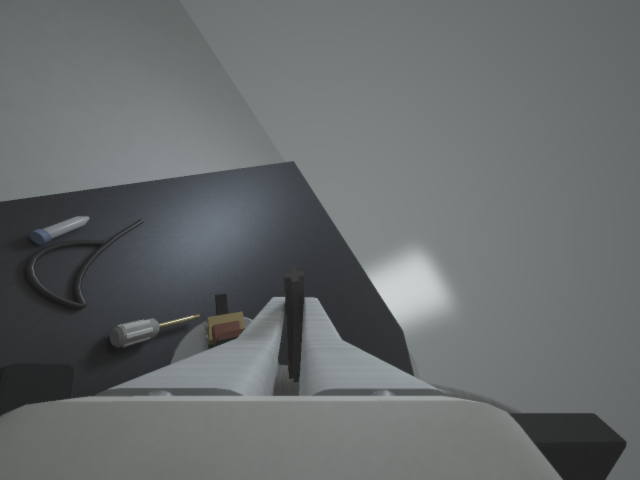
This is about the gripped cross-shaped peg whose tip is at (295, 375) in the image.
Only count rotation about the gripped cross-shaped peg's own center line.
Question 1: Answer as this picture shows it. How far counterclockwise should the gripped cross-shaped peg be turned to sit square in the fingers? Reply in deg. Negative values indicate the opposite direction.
-12
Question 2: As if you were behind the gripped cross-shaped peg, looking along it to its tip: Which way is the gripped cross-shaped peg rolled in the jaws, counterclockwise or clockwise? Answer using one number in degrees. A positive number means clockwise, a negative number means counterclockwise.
-12
